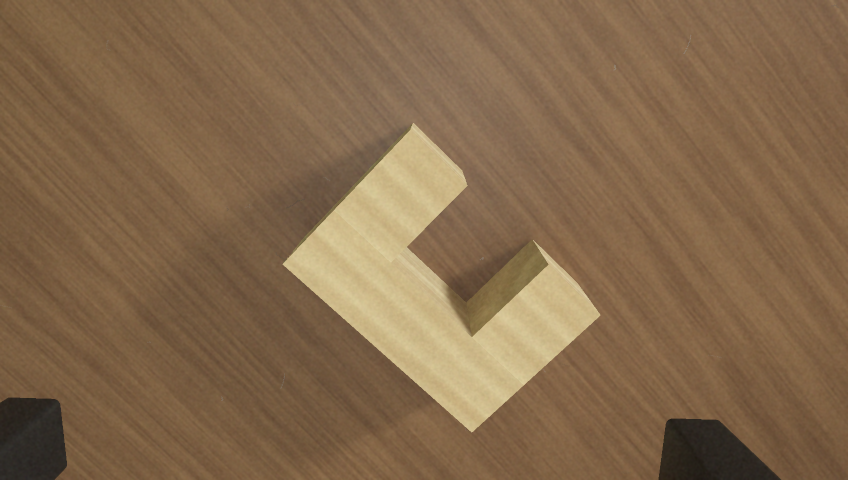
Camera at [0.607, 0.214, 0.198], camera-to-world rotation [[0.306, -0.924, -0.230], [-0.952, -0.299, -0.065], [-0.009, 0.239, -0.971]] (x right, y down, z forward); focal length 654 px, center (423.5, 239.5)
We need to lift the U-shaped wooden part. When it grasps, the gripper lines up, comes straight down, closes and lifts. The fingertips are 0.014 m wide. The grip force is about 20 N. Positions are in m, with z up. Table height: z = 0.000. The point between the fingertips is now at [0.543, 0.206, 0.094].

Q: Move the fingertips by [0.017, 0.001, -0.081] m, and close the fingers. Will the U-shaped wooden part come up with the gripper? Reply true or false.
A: true

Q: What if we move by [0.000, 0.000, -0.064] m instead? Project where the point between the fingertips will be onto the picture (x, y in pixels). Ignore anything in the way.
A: [385, 318]

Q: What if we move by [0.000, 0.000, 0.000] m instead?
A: [362, 443]

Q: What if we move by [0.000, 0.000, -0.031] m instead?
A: [376, 368]

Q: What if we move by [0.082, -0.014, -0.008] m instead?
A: [592, 15]

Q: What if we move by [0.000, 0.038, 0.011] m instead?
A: [125, 416]

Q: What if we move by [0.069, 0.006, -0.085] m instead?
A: [441, 63]
